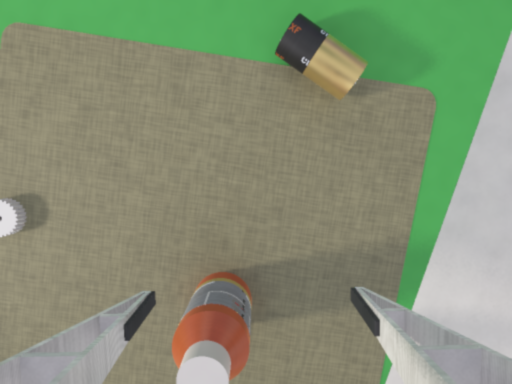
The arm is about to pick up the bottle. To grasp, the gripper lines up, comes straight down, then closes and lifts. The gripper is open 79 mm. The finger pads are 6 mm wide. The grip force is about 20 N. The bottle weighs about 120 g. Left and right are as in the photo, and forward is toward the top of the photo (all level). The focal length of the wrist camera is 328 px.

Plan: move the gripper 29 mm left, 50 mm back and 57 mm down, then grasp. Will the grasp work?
No.
